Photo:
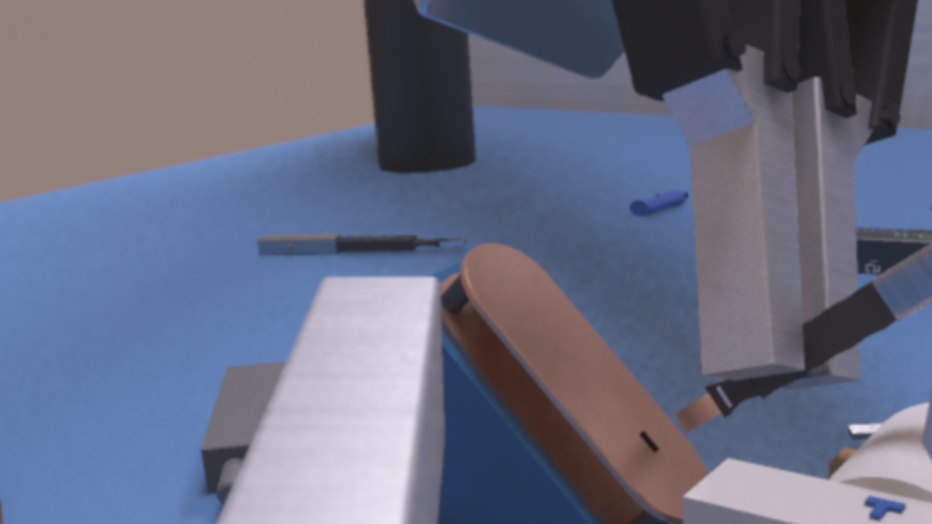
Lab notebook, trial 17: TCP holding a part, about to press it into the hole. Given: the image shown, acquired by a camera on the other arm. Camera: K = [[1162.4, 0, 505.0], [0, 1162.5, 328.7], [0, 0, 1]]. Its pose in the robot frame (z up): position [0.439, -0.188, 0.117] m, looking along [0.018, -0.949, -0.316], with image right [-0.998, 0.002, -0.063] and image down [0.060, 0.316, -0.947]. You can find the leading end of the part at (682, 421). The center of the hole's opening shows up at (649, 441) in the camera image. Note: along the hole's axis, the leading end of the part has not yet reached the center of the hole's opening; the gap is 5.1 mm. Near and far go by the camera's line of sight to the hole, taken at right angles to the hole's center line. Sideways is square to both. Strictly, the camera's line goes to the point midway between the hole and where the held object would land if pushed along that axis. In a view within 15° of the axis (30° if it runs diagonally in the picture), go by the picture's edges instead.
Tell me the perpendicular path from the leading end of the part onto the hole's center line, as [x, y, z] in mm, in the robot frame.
[3.9, 4.5, 0.8]

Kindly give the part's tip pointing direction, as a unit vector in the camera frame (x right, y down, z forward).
[-0.55, 0.45, 0.71]

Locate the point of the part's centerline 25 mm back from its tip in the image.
(772, 368)

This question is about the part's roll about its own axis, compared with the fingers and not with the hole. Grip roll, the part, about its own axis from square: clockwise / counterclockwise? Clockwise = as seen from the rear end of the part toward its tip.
Counterclockwise

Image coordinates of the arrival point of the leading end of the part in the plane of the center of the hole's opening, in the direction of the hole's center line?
(666, 435)

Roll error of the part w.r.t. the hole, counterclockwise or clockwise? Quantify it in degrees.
Unclear from this view: probably between 26 degrees clockwise and 5 degrees counterclockwise. I'd look again from closer, or from another side.

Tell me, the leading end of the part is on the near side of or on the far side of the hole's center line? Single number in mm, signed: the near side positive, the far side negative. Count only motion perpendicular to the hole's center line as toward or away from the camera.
-5.9

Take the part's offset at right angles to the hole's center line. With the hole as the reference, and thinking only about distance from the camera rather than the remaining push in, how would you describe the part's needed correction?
Closer to the camera

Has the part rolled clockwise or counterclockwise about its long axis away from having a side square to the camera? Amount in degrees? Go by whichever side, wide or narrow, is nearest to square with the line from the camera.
Unclear from this view: probably between 7 degrees clockwise and 23 degrees counterclockwise. A closer look or another angle would help.

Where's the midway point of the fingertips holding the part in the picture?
(782, 377)

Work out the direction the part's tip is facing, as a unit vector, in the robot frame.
[0.58, -0.53, -0.61]

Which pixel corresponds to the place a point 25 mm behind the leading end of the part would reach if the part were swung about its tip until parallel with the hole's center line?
(769, 350)

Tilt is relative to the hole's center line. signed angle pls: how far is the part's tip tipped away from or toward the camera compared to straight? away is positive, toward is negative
+7°
